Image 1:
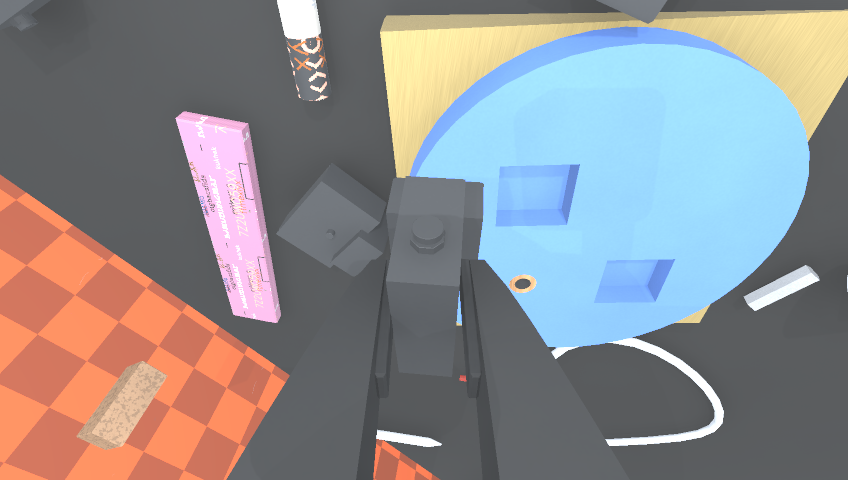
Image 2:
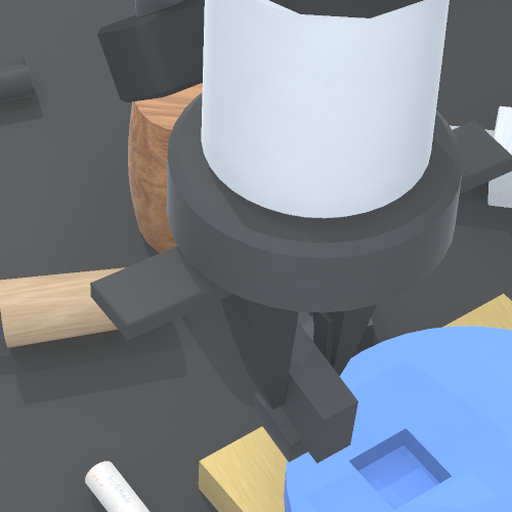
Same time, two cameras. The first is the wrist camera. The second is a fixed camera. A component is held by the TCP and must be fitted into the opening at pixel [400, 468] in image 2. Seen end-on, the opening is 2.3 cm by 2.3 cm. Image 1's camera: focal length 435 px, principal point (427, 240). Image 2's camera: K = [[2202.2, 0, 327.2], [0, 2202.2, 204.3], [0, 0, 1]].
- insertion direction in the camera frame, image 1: [0.02, -0.67, 0.74]
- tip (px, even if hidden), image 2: (298, 423)
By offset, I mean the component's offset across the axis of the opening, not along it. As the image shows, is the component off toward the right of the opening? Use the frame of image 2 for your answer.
No
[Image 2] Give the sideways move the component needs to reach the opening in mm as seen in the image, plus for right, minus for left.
+32.6 mm
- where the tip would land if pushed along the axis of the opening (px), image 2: (293, 476)
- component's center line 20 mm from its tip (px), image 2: (303, 389)
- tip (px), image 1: (438, 209)
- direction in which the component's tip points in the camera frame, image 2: [-0.08, 0.58, 0.81]
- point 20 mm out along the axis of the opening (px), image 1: (546, 241)
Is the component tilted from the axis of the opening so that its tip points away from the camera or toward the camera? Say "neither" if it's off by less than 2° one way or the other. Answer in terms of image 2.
away
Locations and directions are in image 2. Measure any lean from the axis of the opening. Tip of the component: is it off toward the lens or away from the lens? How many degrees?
Away from the lens, 9°
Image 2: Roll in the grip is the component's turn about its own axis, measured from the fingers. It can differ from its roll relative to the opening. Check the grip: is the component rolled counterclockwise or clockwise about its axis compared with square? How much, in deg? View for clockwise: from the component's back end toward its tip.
0°
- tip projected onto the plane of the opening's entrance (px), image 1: (438, 153)
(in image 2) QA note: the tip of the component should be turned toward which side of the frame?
Right
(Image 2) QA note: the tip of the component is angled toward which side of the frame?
Left
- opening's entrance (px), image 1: (535, 197)
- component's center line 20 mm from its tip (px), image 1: (430, 277)
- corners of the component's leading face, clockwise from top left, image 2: (254, 414), (307, 385), (342, 432), (289, 462)
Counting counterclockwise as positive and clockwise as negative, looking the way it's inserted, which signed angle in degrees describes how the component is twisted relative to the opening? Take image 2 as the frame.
-3°
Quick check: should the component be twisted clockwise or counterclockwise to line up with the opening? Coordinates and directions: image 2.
counterclockwise
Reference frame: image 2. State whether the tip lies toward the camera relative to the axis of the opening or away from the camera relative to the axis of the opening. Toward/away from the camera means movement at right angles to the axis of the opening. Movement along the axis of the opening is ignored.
toward
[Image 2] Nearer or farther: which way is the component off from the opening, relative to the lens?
Nearer
